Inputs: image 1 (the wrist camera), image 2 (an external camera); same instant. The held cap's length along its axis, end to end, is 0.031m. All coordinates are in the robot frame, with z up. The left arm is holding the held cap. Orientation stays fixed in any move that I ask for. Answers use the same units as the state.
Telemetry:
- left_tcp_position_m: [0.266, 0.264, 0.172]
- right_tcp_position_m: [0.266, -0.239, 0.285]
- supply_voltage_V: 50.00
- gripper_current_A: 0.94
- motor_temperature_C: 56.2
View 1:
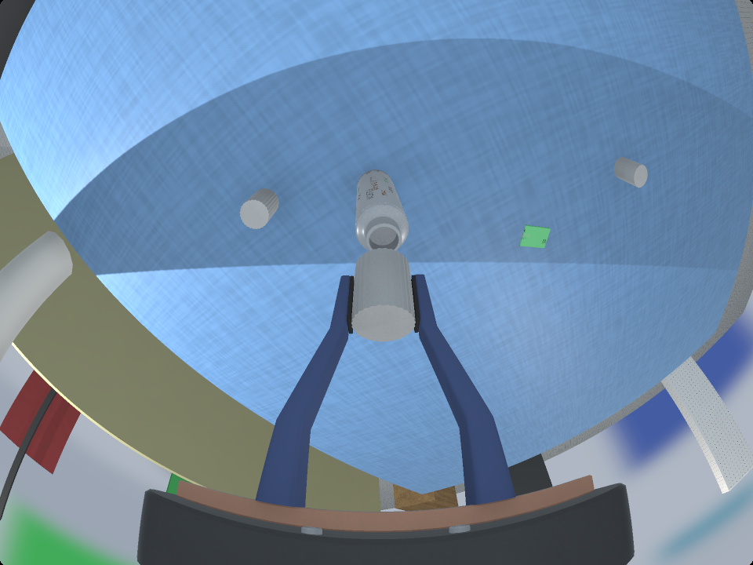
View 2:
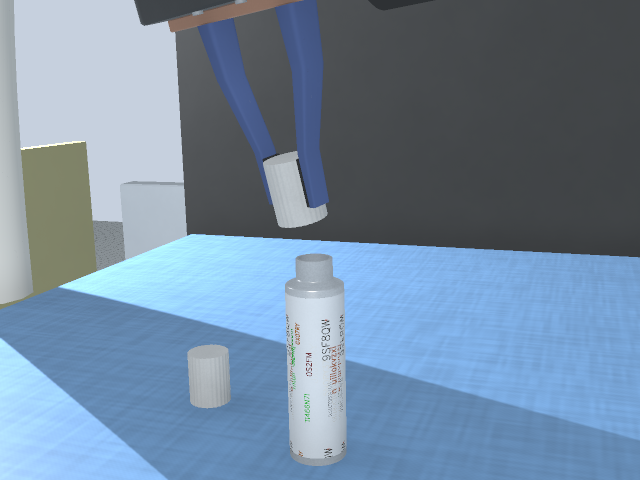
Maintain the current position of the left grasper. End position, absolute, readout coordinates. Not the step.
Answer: [0.266, 0.264, 0.172]
